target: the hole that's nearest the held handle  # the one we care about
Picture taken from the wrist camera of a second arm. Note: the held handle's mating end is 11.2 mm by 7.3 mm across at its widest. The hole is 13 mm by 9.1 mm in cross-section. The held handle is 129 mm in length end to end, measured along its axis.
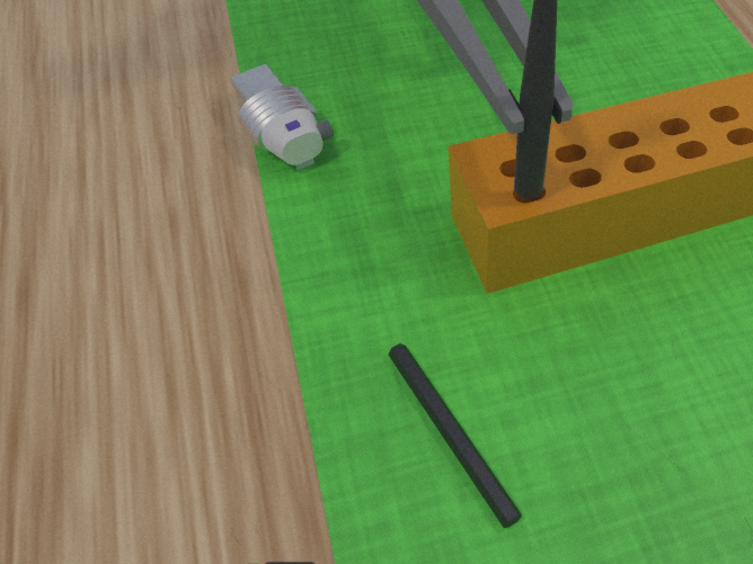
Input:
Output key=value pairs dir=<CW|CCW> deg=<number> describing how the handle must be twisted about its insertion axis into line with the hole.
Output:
dir=CCW deg=14.3
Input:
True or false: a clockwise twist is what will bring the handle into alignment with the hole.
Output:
False
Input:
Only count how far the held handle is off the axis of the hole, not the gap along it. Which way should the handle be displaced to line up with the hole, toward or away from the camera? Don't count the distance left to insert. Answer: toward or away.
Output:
away
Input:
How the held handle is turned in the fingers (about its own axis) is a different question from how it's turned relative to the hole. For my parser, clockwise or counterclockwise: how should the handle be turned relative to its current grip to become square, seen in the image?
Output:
counterclockwise
